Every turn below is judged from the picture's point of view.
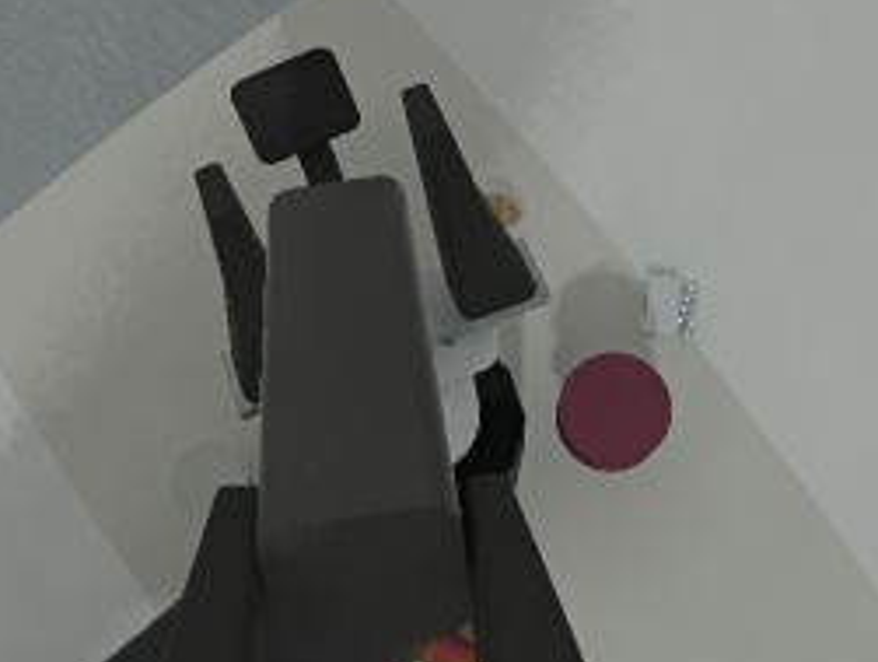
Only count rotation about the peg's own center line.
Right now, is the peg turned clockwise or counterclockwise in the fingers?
Counterclockwise
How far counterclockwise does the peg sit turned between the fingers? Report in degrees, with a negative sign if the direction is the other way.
6
